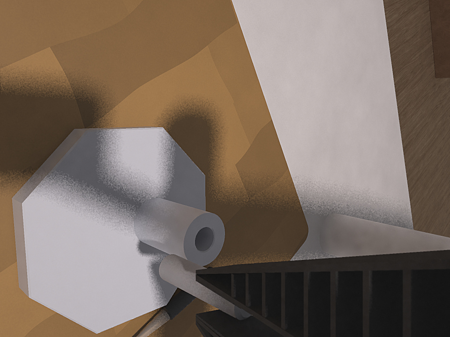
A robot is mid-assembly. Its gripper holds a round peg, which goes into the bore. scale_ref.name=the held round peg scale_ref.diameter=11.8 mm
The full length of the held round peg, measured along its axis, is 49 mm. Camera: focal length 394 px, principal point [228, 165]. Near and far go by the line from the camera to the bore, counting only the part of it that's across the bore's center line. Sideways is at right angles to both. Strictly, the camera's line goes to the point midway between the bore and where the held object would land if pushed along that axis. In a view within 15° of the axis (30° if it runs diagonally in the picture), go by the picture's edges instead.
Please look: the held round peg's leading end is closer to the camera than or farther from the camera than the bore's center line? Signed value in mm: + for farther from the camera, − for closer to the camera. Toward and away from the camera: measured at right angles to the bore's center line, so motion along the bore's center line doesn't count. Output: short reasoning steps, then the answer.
Leading end at [168, 266], bore at [205, 239]
Gap along the axis ≈ 2.4 mm
Pushed straight in, it lands at [164, 264]
Its miss has a component of 27.0 px closer to the camera
Scale that way ≈ 1.58 px/mm
Offset = 27.0 / 1.58 = 17.1 mm
So: -17.1
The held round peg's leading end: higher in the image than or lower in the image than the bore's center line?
Lower
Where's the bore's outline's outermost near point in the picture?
[197, 235]
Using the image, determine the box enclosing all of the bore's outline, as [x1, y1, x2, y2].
[195, 227, 214, 251]
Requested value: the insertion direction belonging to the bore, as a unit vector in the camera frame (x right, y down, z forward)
[-0.70, -0.11, 0.71]
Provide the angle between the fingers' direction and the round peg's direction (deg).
17°
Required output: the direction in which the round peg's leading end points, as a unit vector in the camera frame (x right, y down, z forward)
[-0.70, -0.10, 0.71]
